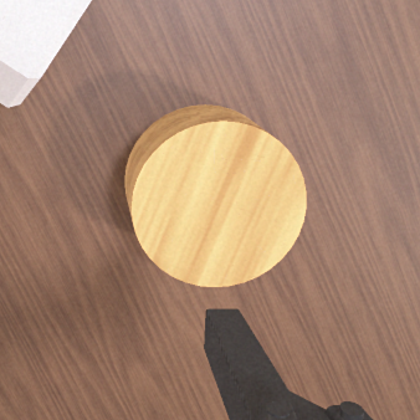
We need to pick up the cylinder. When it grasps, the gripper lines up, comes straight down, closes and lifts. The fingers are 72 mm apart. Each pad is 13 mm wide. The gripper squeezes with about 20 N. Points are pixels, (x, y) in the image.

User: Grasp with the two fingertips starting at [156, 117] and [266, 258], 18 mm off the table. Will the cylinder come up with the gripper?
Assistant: Yes
